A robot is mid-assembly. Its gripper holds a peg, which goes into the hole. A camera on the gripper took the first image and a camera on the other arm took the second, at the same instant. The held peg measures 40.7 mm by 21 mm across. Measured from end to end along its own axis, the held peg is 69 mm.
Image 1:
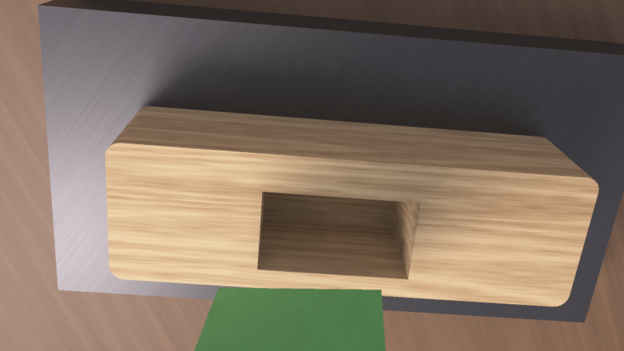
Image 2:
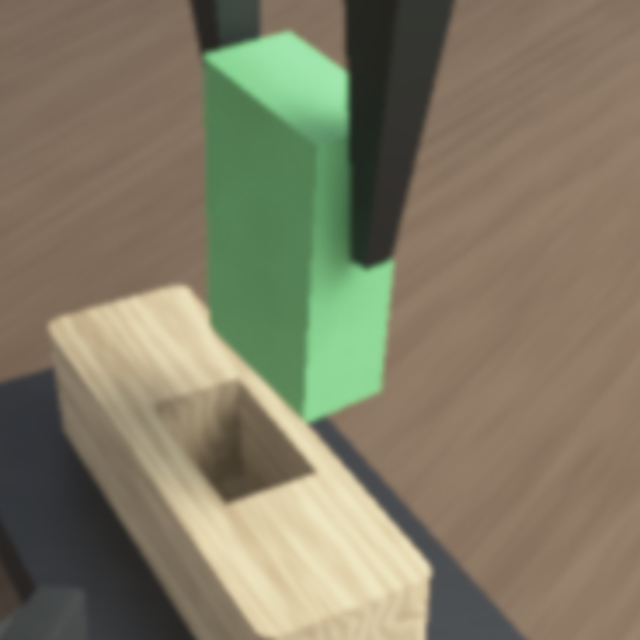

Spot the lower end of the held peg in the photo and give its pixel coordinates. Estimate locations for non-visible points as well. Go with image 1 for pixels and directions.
[300, 324]
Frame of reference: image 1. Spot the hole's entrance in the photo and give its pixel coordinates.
[337, 236]
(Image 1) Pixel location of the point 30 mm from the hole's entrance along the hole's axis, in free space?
[345, 294]
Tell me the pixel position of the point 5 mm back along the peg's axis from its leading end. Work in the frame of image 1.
[298, 336]
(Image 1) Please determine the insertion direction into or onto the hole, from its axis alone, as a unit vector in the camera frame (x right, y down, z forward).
[-0.02, -0.37, 0.93]
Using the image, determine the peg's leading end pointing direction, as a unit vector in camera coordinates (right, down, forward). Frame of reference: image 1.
[0.07, -0.37, 0.93]
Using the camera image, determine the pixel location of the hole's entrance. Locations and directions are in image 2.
[232, 437]
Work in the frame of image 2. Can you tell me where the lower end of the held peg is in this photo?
[292, 357]
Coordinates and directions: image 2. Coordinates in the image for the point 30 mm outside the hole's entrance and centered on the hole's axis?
[226, 337]
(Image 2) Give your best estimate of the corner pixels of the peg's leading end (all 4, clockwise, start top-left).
[208, 326], [281, 298], [379, 390], [304, 423]
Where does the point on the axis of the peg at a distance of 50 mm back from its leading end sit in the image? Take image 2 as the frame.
[299, 170]
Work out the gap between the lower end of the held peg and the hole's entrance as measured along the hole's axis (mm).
26.2 mm
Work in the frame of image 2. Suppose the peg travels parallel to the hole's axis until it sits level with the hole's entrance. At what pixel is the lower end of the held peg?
[293, 445]
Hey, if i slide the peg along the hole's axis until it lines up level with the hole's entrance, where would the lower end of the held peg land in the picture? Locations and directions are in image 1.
[299, 271]
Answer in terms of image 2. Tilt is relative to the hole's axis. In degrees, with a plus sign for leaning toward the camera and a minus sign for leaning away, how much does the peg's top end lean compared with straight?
+5°
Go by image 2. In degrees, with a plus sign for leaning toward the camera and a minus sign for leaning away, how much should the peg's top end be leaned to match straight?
-5°
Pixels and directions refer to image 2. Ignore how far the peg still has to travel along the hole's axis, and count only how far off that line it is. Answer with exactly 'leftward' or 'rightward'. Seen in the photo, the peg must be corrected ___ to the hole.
leftward
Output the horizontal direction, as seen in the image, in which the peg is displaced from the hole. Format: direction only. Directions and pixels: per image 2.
right
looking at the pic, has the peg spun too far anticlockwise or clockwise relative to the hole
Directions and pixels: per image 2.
anticlockwise
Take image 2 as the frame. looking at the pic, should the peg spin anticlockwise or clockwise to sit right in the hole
clockwise
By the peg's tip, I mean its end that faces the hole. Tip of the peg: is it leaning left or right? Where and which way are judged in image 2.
Left.
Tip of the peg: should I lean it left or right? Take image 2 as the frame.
Right.
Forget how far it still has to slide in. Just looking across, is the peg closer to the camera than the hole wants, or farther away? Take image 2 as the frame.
closer
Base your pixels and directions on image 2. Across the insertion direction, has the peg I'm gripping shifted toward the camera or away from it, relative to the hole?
It has shifted toward the camera.
